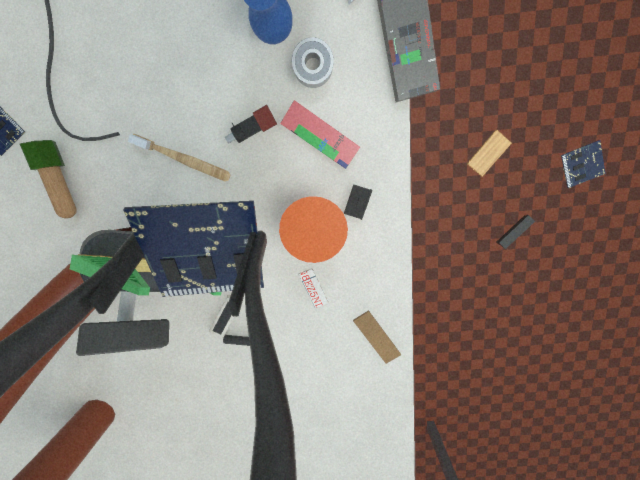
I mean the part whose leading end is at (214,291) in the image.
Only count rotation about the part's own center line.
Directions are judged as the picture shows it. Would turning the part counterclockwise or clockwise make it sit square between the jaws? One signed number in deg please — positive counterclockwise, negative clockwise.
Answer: -10
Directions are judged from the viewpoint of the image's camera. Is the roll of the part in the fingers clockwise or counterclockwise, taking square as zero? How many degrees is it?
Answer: 10° counterclockwise
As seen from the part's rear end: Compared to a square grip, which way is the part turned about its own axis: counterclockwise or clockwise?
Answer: Counterclockwise
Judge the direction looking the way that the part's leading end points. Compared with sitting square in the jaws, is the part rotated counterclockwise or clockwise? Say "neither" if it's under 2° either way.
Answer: Counterclockwise
